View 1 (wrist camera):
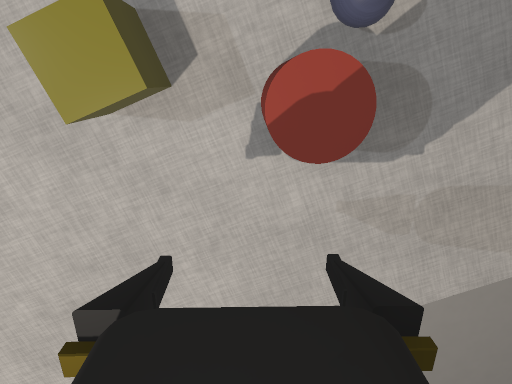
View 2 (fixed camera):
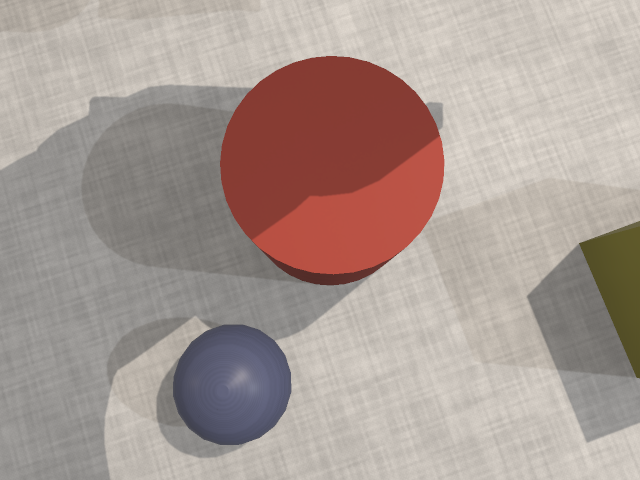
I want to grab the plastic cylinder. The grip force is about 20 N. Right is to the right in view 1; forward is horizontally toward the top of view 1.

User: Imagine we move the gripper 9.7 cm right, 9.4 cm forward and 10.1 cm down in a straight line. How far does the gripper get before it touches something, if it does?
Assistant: About 9.2 cm
